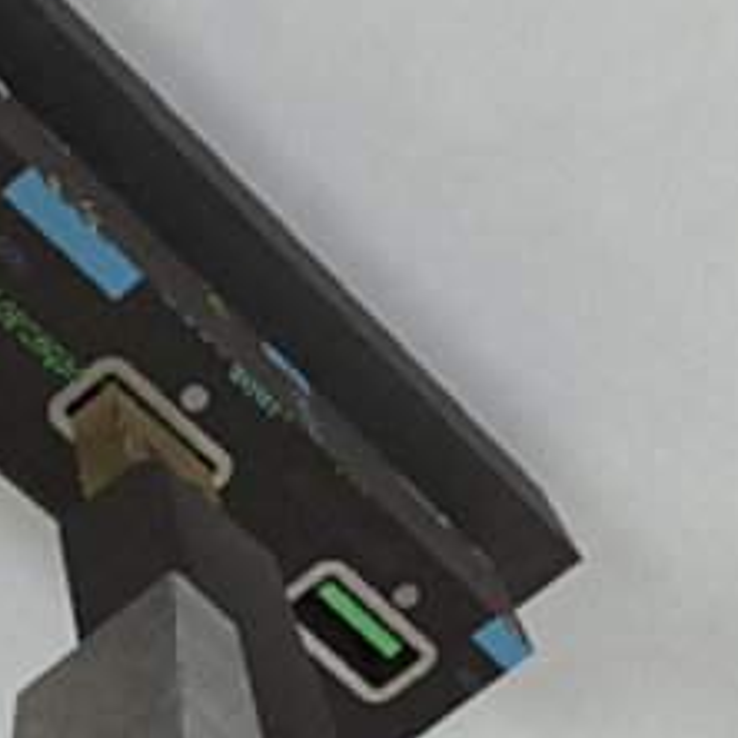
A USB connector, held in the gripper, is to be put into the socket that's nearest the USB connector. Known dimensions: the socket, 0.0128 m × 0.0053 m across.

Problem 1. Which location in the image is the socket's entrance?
(141, 440)
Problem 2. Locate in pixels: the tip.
(140, 444)
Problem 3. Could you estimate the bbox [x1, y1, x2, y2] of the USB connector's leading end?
[67, 382, 211, 504]
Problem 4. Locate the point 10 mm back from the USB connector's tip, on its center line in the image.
(162, 526)
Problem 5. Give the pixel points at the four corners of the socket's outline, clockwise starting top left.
(60, 411), (111, 367), (220, 468), (170, 509)
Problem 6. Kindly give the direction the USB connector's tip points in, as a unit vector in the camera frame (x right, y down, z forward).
[-0.14, -0.50, 0.86]
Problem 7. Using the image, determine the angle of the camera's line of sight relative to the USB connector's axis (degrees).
37°
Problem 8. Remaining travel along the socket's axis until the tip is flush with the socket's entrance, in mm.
1 mm
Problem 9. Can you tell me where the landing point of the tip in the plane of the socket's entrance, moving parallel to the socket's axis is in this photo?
(139, 439)
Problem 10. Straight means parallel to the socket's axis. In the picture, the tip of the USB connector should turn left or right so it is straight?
right
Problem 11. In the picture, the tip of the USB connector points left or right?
left
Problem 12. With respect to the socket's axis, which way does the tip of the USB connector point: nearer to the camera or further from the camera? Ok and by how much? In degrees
Nearer, 5°
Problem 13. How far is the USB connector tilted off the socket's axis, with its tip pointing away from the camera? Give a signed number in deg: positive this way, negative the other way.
-5
